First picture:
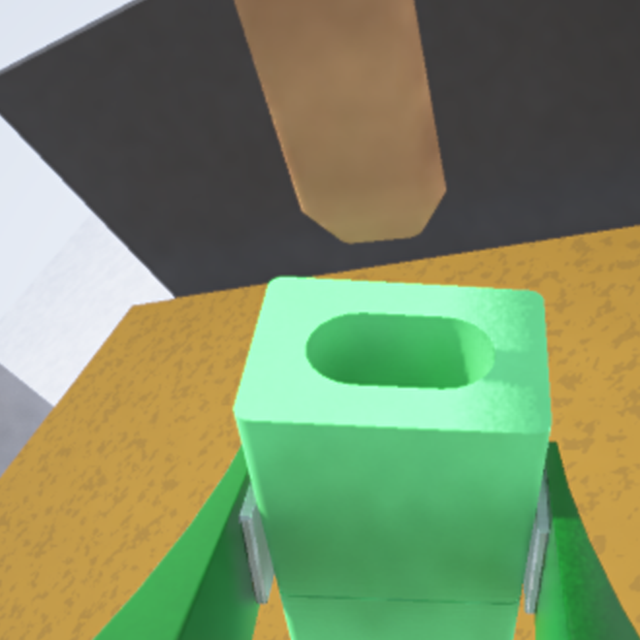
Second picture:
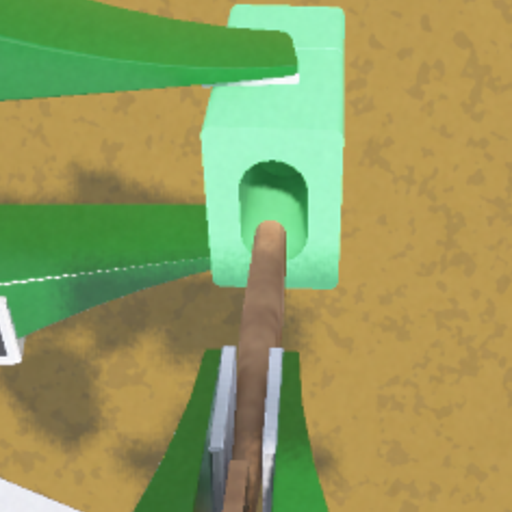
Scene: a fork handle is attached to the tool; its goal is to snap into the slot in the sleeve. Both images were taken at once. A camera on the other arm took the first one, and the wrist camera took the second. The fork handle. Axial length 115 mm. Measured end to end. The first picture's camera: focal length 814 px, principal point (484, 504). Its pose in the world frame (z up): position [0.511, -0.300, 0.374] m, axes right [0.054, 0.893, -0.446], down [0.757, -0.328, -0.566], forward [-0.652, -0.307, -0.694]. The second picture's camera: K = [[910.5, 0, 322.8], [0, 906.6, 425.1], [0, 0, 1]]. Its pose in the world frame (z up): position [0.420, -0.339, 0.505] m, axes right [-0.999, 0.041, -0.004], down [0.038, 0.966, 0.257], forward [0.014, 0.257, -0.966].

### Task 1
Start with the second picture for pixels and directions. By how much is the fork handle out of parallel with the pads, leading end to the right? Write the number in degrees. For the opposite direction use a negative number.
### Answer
0
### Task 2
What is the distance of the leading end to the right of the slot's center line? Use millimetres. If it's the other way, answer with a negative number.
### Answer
0.3
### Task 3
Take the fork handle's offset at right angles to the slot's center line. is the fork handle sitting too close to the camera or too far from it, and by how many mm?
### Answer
too close to the camera, 1.9 mm
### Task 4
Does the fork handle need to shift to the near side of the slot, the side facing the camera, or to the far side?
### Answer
far
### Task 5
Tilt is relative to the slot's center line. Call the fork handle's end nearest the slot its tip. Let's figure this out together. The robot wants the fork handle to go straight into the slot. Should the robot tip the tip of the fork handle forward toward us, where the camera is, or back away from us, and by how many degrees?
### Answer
Forward toward us, 11 degrees.
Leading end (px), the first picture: (381, 231)
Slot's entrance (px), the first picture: (401, 349)
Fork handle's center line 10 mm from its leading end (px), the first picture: (359, 140)
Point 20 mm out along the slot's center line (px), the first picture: (397, 199)
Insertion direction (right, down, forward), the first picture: [-0.06, 0.63, 0.78]
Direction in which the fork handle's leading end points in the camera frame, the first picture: [0.12, 0.64, 0.76]
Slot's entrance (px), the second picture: (273, 213)
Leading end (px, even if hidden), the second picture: (271, 251)
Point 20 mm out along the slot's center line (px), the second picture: (267, 272)
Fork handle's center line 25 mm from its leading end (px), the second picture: (264, 314)
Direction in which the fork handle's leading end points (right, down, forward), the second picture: [0.00, -0.56, 0.83]
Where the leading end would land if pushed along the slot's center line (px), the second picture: (276, 205)
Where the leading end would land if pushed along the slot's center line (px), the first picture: (386, 345)
